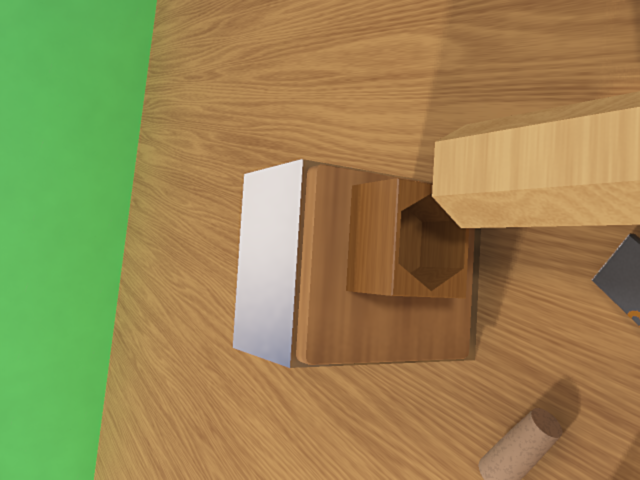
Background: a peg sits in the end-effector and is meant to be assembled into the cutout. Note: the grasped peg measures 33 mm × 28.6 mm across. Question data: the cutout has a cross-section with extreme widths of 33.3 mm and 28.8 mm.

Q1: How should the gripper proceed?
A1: Tilt the peg's rear end 6° towards the camera, pivoting on its tip. Shift the peg 19.9 mm down in the image and 4.1 mm towards the camera. Then slide it straight in.
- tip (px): (463, 176)
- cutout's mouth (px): (433, 240)
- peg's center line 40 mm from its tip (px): (587, 162)
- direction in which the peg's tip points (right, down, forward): [-0.61, 0.00, 0.79]
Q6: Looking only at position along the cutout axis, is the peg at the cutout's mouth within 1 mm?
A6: no
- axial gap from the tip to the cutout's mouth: 11.4 mm
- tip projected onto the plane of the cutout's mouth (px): (438, 179)
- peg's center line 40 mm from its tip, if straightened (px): (578, 159)
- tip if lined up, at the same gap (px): (459, 240)
